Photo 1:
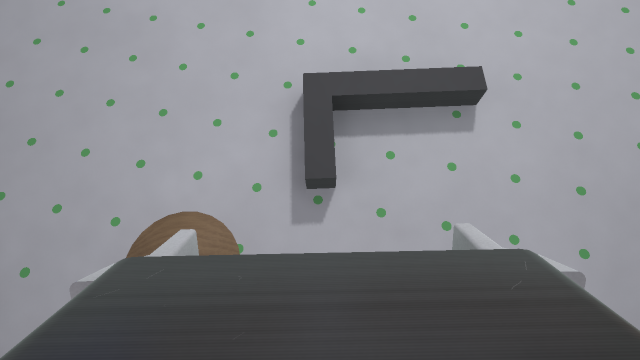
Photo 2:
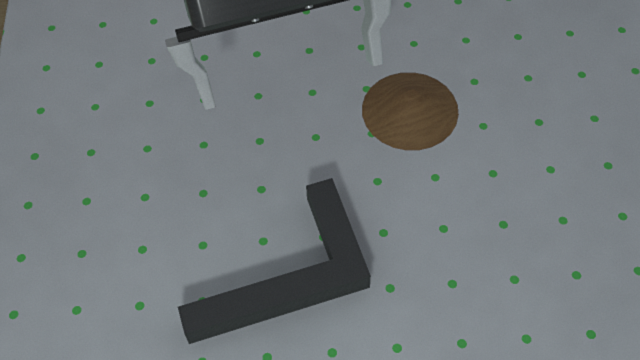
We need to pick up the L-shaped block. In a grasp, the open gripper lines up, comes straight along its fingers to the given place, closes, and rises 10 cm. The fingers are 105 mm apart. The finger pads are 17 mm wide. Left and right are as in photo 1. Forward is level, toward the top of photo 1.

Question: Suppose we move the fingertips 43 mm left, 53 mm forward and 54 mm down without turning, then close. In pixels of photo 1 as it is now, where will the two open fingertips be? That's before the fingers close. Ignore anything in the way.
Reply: (170, 177) and (340, 173)

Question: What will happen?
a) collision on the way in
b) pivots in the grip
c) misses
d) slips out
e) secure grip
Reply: d
